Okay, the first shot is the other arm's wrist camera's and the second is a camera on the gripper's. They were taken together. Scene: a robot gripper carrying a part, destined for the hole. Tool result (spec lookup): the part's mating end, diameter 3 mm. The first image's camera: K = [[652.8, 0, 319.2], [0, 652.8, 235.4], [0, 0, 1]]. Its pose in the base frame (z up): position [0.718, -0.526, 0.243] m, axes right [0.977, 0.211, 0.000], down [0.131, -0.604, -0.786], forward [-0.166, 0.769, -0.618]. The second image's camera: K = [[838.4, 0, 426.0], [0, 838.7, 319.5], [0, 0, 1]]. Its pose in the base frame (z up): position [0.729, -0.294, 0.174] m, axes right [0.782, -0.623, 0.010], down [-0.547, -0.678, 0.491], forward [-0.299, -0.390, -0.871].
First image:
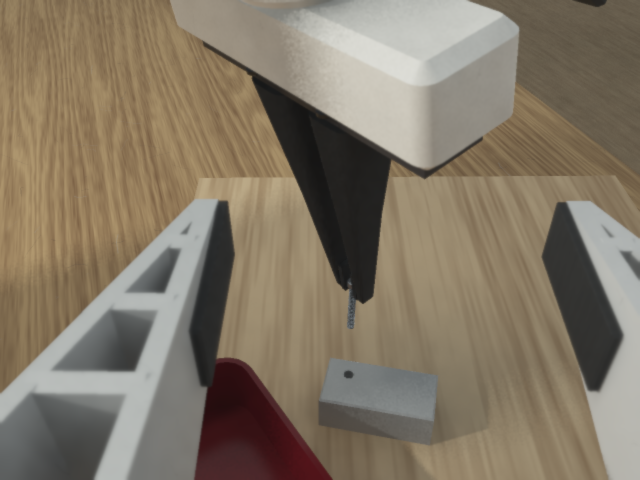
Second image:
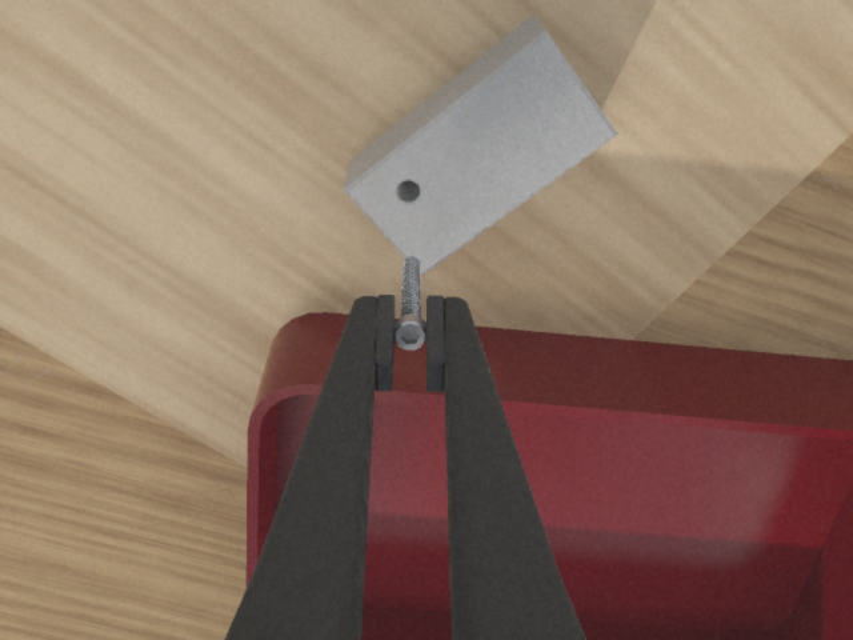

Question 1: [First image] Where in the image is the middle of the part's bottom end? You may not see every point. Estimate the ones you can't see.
(350, 326)
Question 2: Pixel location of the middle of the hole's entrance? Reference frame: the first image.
(348, 374)
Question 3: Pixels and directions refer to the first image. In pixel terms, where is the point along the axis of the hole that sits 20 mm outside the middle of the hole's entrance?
(350, 342)
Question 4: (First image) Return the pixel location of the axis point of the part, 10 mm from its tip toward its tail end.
(351, 309)
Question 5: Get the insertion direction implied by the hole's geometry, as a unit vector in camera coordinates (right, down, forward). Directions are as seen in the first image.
[0.00, 0.79, 0.62]
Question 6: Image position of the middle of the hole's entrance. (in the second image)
(408, 192)
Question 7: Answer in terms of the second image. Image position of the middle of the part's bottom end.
(411, 263)
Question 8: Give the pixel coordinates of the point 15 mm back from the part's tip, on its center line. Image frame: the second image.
(410, 304)
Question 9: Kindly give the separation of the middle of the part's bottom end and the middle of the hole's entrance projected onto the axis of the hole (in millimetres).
30.8 mm
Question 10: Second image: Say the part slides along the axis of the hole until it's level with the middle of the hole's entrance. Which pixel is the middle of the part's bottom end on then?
(412, 196)
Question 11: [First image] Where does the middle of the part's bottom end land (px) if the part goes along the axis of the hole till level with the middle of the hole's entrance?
(348, 376)
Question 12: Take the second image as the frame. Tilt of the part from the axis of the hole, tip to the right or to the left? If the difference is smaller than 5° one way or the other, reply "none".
none
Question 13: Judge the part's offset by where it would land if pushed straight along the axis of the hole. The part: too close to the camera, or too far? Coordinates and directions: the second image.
Too far
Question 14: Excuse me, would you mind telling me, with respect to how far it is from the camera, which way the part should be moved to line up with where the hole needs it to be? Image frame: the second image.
Nearer the camera
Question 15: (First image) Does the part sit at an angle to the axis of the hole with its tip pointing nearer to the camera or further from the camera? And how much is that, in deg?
nearer, 1.1°
